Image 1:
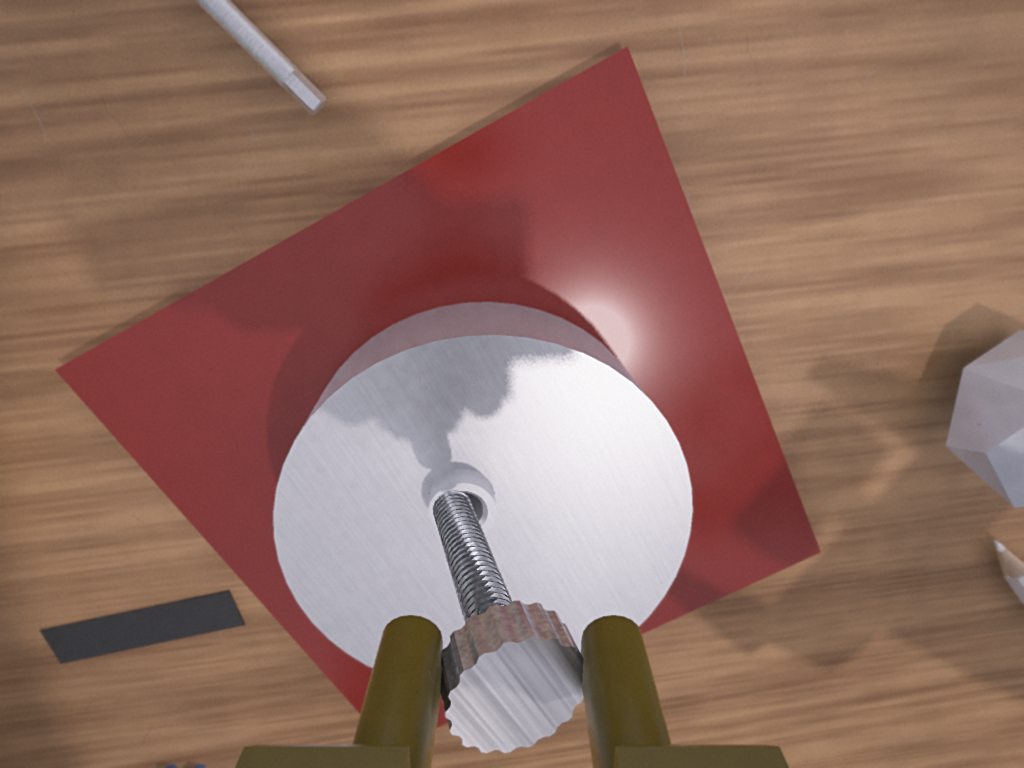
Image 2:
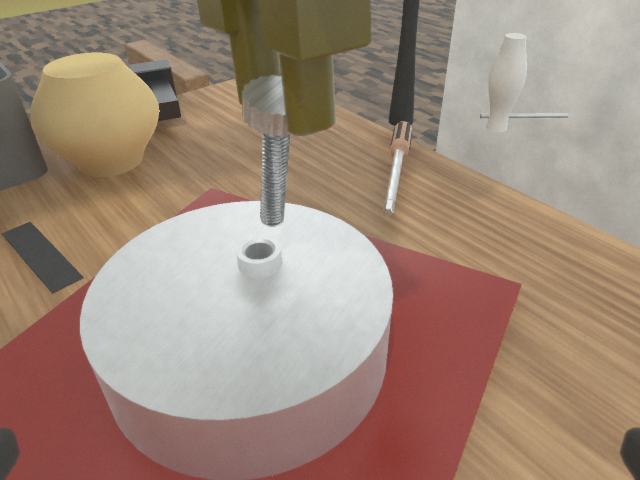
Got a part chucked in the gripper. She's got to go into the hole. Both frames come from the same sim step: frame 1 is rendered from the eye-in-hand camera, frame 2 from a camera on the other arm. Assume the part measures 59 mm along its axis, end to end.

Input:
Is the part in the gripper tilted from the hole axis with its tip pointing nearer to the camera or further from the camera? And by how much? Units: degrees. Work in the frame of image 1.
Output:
Further, 1°
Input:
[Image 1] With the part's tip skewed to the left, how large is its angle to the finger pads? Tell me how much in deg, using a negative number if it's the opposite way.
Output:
16
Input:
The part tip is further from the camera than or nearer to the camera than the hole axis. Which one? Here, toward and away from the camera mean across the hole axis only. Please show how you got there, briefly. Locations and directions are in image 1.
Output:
Image 1: tip at (451, 506), hole at (462, 513)
Image 2: tip at (272, 219), hole at (258, 248)
Let g be the gap along the axis, d the offset away from image 1's camera, and s the offset to the right in image 1
s ≈ -2.8 mm
In image 1 it looks -1.6 mm out along the axis: 0.55 g + 0.84 d + 0.01 s = -1.6
In image 2 it looks 11.6 mm out along the axis: 0.78 g - 0.24 d - 0.58 s = 11.6
Solving: g = 10.2 mm, d = -8.5 mm
So: Nearer
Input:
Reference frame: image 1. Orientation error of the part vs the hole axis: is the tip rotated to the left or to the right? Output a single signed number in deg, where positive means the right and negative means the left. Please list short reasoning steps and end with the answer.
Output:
Tip at (451, 506)
50 mm back along its center line: (504, 656)
If it were straight, that would be at (447, 666)
The difference has a component of 57.4 px to the right
At about 5.77 px/mm, that's 57.4 / 5.77 = 9.9 mm
Its tail end leans asin(9.9 / 50) = 11° that way, so its tip points to the left
So: -11
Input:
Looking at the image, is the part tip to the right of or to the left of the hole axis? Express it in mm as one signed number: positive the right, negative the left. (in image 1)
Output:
-2.8
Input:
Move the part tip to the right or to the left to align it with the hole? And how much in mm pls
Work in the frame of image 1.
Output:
Right, 2.8 mm
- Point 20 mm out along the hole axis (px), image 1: (462, 559)
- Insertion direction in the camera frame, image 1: [-0.08, -0.36, 0.93]
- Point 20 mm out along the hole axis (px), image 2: (254, 209)
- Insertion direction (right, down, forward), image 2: [0.01, 0.79, 0.62]
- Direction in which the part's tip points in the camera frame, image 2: [-0.10, 0.67, 0.73]
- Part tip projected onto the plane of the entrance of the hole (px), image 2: (273, 238)
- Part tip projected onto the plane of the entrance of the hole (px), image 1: (452, 485)
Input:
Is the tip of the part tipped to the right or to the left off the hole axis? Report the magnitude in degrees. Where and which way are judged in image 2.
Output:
Left, 5°
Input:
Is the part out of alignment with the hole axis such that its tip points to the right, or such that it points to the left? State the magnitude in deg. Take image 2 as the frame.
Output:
Left, 5°
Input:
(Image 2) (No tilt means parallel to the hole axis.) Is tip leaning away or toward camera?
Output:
away
